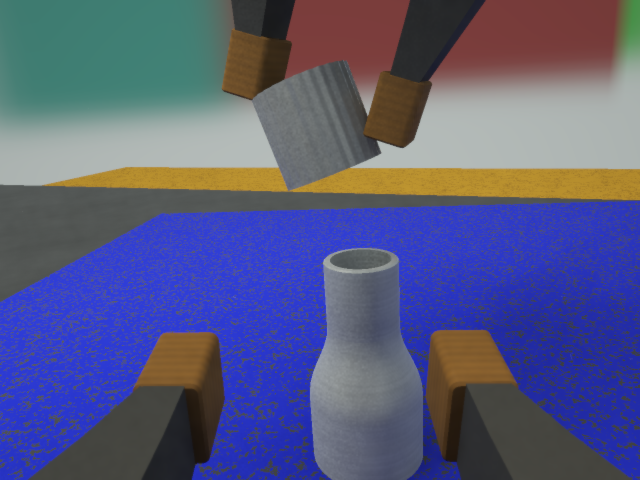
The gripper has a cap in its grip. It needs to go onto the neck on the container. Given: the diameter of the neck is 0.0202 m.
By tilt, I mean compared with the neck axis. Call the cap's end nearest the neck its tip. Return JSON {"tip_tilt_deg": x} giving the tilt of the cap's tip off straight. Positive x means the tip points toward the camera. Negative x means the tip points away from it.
{"tip_tilt_deg": 6}
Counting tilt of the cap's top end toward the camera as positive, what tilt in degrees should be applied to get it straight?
6°
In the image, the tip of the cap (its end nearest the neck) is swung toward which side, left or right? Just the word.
right
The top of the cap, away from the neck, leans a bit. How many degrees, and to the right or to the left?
19° to the left
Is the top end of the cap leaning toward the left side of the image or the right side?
Left side
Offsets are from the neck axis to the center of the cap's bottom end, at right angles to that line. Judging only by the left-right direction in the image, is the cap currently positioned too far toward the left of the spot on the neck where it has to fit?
Yes
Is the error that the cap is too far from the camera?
Yes
